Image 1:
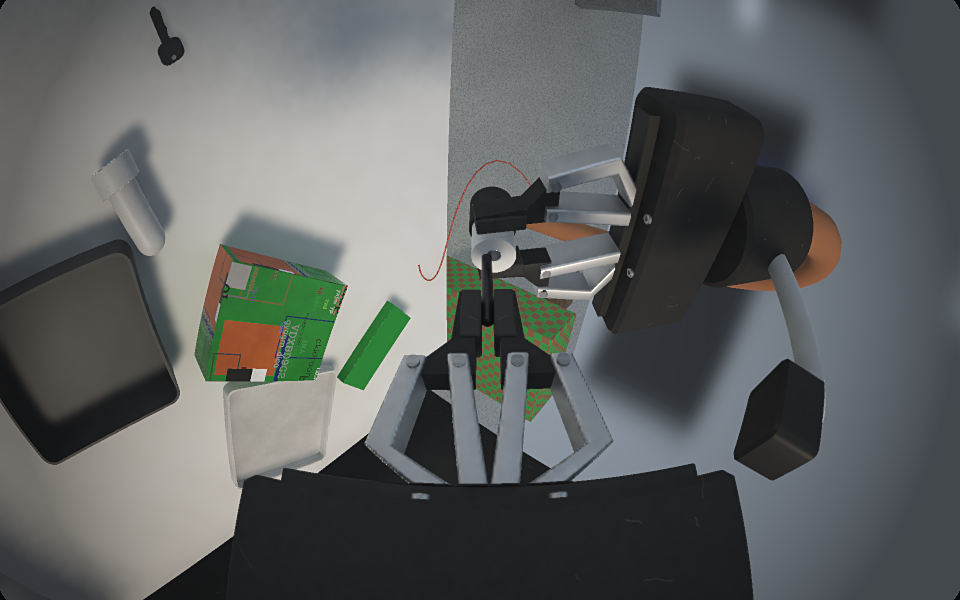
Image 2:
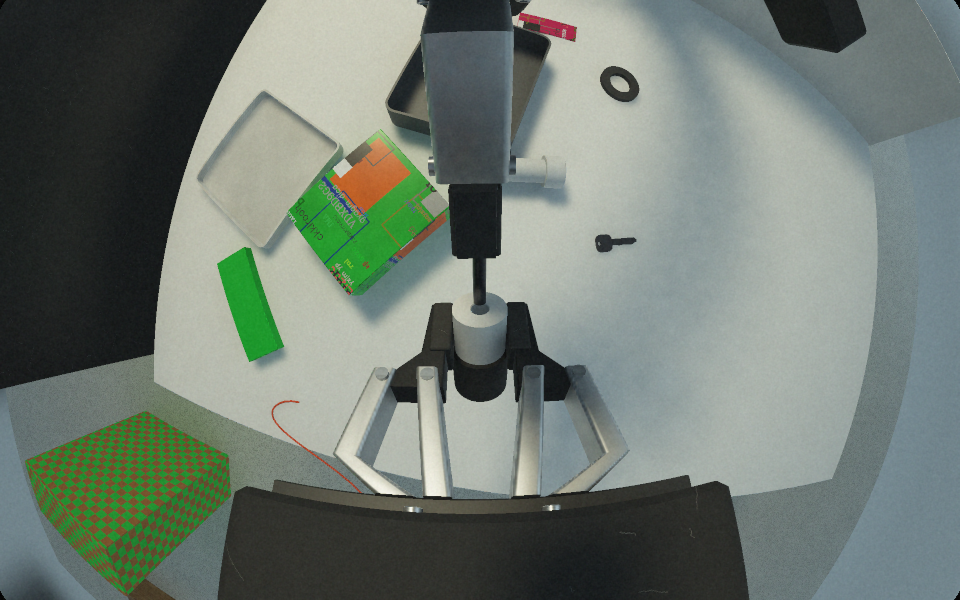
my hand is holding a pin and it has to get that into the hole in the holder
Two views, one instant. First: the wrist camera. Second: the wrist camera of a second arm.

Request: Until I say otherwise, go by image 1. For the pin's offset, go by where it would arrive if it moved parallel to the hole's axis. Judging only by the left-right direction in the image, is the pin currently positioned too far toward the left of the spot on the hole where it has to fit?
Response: Yes
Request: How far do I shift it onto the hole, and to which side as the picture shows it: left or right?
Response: 3.1 mm to the right
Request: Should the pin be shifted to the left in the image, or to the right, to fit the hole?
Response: It should be shifted to the right.
